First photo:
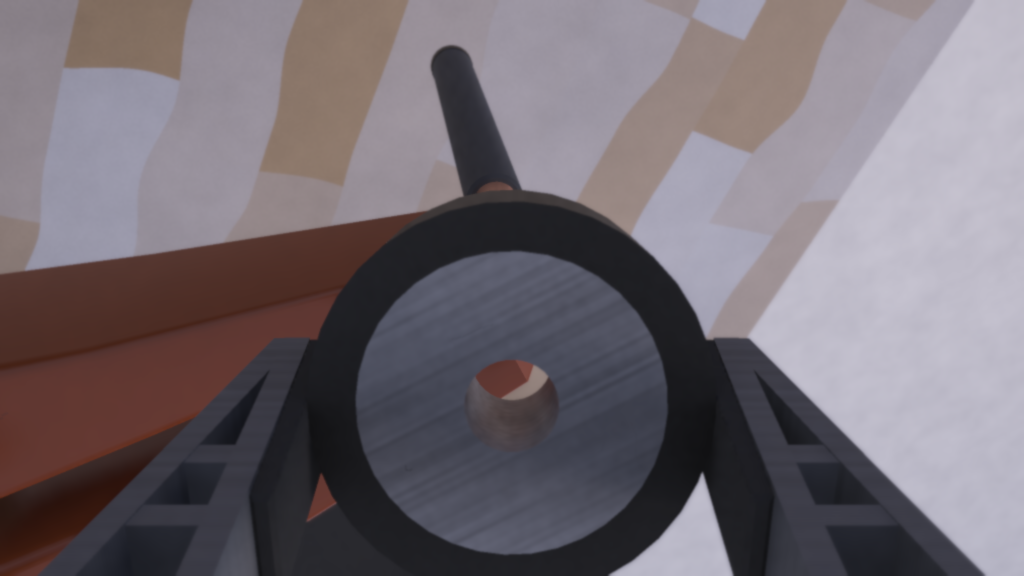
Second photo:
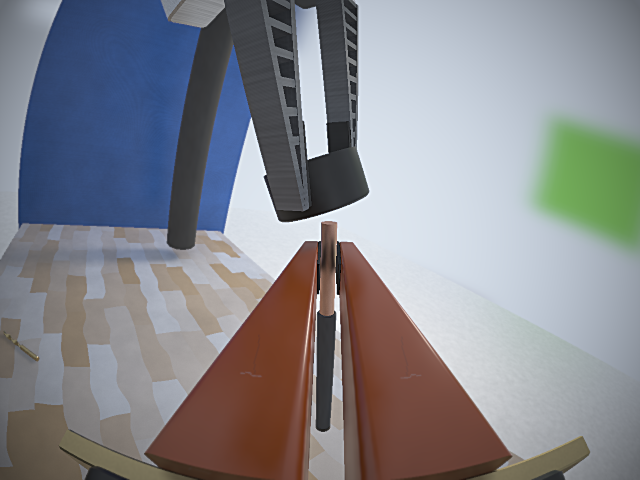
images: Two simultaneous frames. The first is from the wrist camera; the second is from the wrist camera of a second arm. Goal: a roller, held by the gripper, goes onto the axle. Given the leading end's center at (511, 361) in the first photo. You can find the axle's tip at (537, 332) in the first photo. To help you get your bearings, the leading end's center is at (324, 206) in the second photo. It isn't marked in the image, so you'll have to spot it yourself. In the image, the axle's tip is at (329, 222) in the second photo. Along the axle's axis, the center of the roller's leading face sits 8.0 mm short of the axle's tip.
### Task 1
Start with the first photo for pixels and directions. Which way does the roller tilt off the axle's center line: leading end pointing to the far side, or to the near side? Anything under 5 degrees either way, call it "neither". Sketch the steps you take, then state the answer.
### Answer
If it were straight, the roller would be seen about 31° from end-on
It's seen about 13° from end-on
Its back end leans 31 - 13 = 18° to the near side, so its leading end points to the far side
Answer: Far side
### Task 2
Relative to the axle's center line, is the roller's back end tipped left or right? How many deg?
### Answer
Left, 3 degrees
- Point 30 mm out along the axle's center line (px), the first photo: (581, 469)
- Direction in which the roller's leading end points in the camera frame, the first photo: [0.00, -0.15, 0.99]
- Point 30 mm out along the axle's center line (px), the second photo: (330, 155)
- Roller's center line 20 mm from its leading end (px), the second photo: (310, 162)
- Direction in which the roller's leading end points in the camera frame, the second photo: [0.31, 0.92, 0.24]
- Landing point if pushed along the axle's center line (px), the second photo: (323, 224)
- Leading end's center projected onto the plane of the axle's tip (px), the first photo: (503, 329)
